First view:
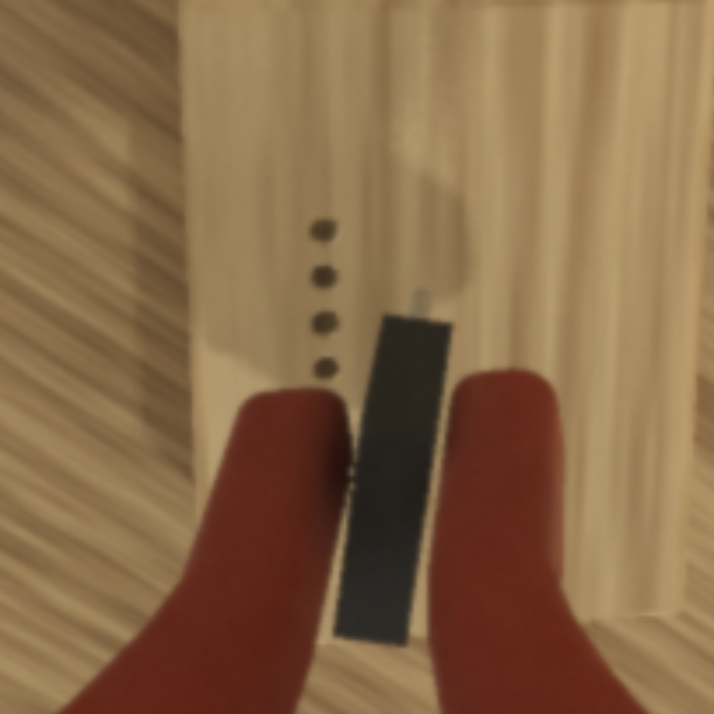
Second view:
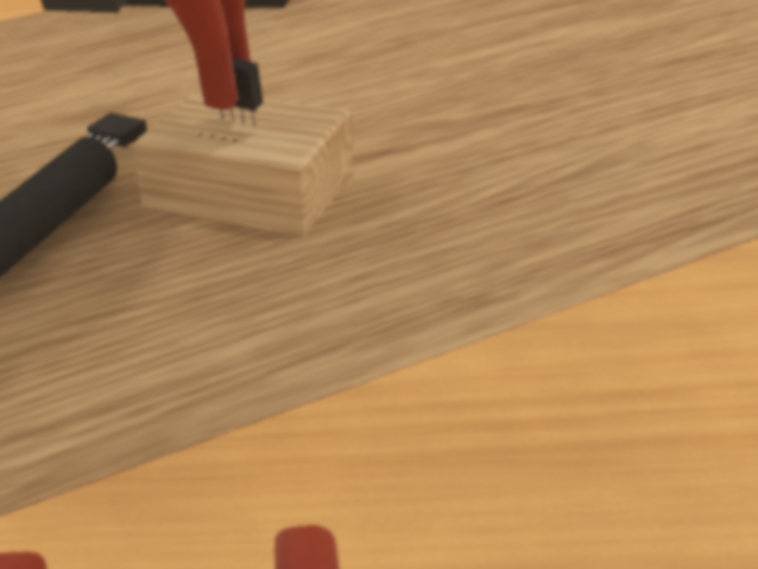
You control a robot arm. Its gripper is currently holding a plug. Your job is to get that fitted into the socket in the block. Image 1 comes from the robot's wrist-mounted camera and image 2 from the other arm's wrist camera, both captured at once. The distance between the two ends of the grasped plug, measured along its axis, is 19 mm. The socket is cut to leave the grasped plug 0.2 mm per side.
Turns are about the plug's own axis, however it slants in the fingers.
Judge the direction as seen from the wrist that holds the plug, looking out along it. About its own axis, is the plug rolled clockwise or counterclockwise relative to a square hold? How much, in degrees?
clockwise, 14.9 degrees

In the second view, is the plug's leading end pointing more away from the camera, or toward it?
away

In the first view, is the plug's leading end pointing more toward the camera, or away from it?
away
